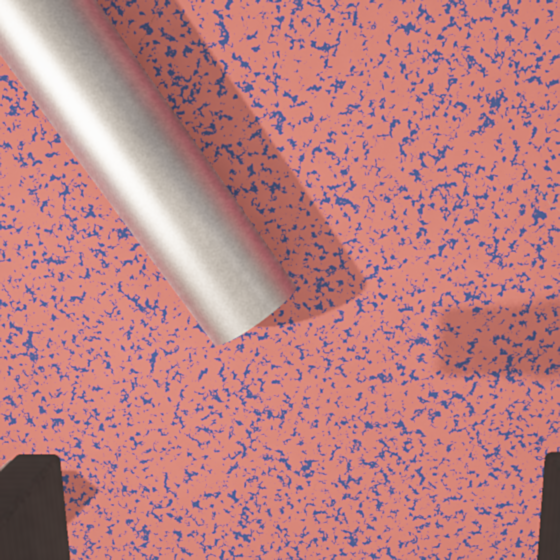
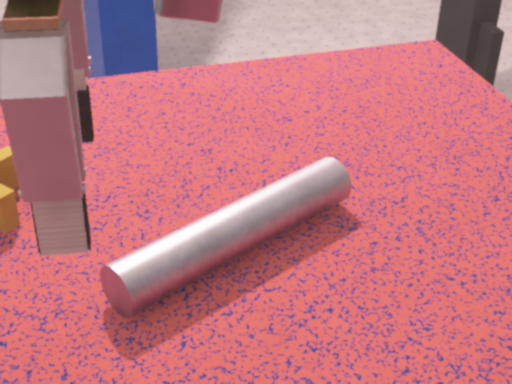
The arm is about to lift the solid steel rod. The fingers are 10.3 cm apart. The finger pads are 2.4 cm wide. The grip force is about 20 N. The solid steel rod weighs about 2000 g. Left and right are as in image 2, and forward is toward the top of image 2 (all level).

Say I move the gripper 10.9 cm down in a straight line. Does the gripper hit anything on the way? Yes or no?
No
